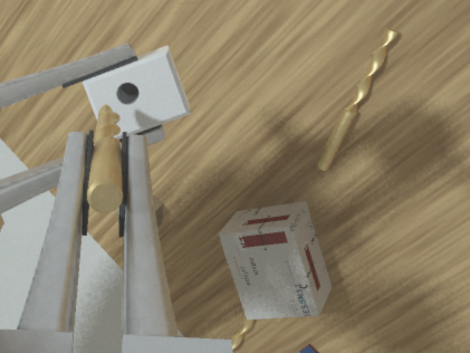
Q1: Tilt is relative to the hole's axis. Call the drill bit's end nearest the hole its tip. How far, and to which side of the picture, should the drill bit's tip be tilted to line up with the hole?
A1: 4° to the right

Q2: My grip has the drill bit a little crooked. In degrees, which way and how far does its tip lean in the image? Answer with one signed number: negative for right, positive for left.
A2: 4°

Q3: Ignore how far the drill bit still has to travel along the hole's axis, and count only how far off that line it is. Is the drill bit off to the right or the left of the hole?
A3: It's off to the left.

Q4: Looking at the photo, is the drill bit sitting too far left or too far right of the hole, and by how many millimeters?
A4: Too far left, 5 mm

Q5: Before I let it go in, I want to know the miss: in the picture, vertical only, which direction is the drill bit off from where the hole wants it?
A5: Down
